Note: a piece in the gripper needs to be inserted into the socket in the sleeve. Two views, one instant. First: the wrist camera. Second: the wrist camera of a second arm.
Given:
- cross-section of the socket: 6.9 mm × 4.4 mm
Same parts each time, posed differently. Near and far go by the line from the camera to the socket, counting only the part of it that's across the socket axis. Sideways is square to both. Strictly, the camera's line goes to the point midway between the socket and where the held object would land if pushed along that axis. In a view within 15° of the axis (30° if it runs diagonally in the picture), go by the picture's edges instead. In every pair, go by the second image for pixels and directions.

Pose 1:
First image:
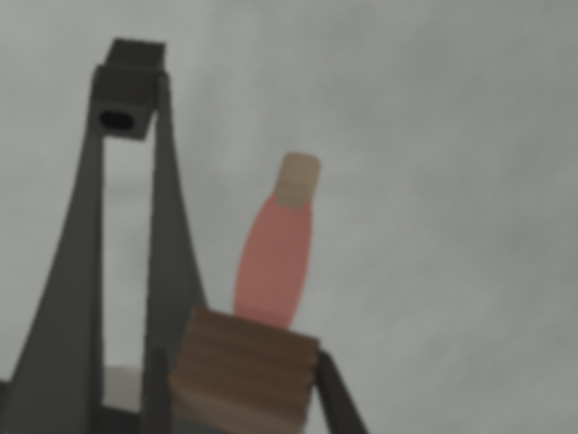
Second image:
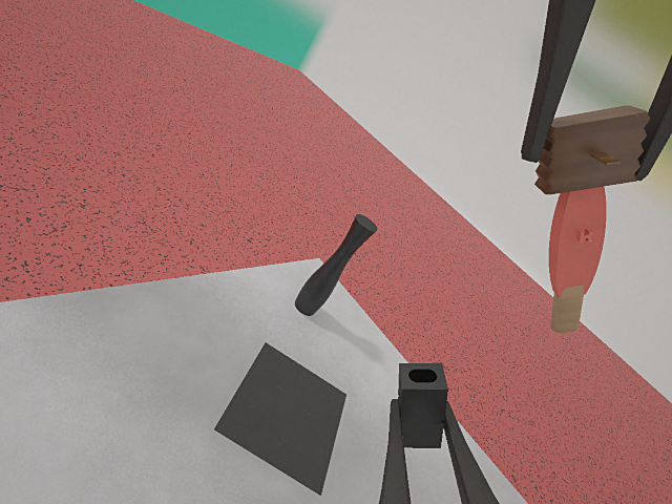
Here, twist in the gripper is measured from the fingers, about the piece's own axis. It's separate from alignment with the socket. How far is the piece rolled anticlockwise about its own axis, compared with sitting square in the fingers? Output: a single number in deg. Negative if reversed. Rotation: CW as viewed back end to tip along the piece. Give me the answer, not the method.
+1.2

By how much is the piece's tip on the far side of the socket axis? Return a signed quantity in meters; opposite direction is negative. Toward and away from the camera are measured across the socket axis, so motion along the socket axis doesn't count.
+0.0171

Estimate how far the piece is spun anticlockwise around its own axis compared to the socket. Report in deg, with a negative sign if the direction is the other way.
+1.7

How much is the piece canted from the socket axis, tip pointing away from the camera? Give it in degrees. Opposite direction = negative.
+3.5

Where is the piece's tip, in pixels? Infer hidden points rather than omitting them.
[564, 327]

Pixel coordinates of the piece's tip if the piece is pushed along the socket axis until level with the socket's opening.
[554, 360]

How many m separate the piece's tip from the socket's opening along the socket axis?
0.0109 m

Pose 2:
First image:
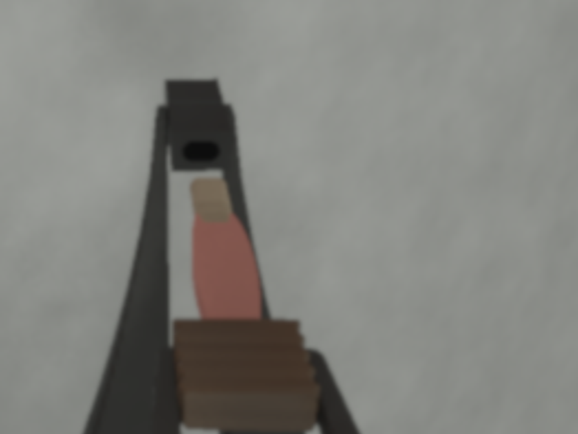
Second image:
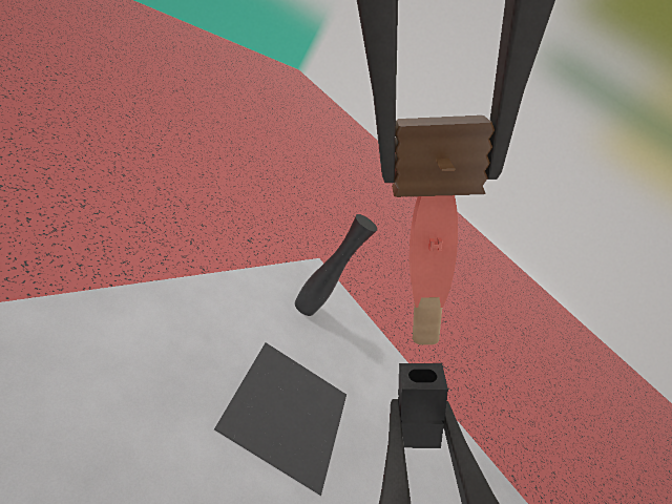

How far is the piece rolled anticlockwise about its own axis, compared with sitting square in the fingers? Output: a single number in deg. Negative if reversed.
0.0

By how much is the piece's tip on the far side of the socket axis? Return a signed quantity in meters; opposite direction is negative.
0.0000

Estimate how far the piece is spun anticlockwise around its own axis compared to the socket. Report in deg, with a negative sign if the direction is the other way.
0.0

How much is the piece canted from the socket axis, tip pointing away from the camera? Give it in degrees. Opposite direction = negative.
0.0

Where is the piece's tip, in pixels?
[425, 339]

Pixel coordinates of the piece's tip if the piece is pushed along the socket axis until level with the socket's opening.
[422, 375]

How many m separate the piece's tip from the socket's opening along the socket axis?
0.0118 m

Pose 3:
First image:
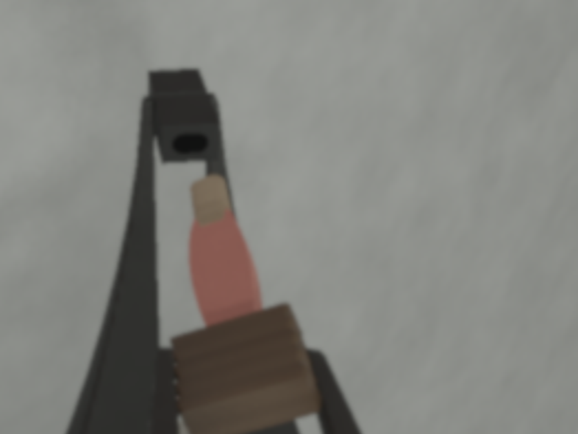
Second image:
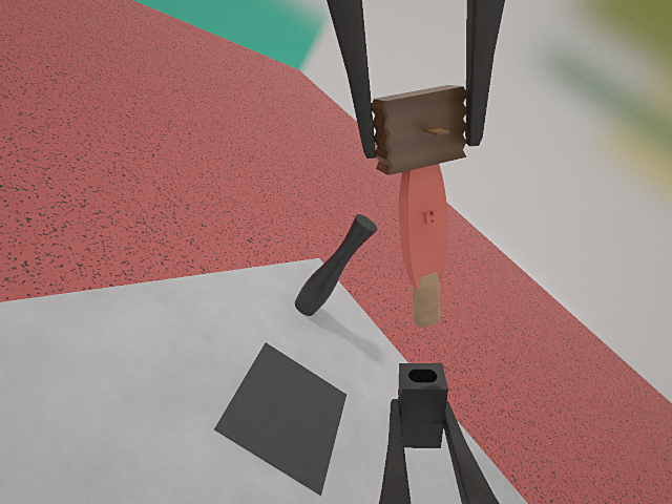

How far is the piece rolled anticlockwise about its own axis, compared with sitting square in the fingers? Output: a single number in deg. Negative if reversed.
+21.8

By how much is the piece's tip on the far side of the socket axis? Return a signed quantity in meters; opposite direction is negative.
+0.0016

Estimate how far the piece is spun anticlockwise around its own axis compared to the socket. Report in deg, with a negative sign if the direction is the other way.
+21.8

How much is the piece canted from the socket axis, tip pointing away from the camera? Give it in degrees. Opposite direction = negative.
-2.3

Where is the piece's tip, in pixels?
[427, 321]

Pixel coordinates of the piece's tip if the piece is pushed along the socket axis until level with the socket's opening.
[423, 370]

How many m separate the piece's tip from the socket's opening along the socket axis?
0.0160 m
